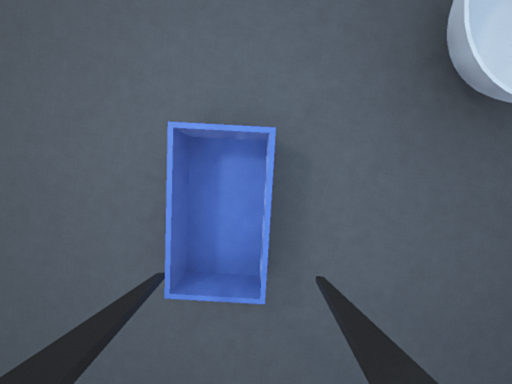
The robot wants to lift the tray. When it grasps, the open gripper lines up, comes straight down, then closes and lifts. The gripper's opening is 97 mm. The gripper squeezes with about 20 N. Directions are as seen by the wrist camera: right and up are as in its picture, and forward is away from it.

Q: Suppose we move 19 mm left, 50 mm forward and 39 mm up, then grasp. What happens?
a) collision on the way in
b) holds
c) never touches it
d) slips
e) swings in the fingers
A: b

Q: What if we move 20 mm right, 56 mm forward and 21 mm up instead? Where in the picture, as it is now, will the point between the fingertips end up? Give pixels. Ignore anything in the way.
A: [266, 229]

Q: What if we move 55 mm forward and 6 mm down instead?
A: [244, 258]

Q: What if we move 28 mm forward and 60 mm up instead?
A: [242, 185]

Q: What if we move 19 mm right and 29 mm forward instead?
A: [267, 262]

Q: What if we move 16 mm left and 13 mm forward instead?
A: [219, 269]

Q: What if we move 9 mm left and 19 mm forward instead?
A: [230, 266]
